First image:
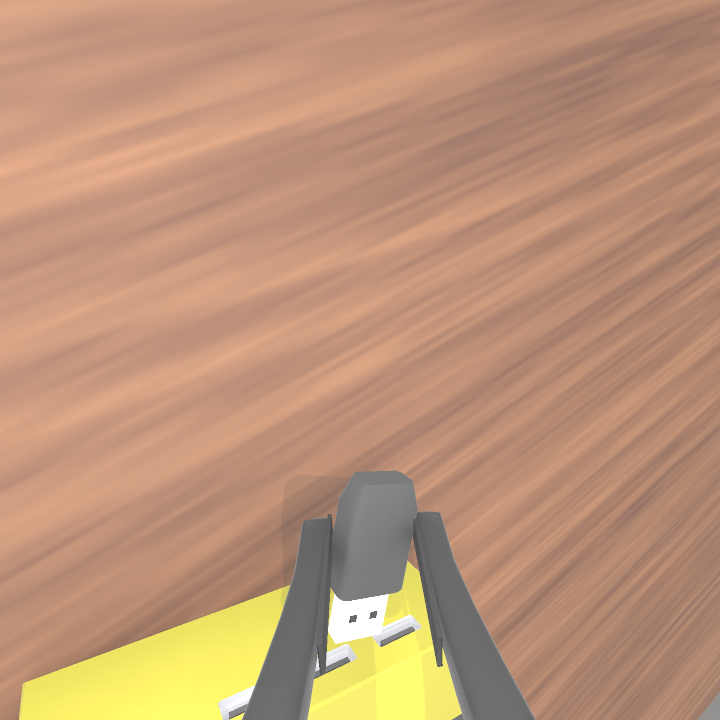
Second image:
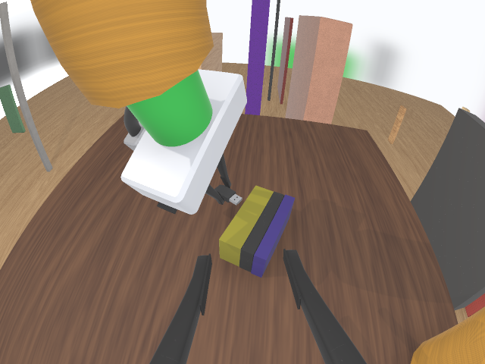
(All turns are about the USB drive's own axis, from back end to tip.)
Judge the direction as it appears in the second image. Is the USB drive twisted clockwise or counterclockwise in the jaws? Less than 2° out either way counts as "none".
Clockwise
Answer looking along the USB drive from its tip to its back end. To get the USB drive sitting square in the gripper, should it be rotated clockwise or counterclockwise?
Counterclockwise
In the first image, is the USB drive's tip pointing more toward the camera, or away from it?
Away
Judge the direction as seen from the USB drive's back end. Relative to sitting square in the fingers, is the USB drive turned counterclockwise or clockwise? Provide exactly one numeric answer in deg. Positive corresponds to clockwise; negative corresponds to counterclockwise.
-28
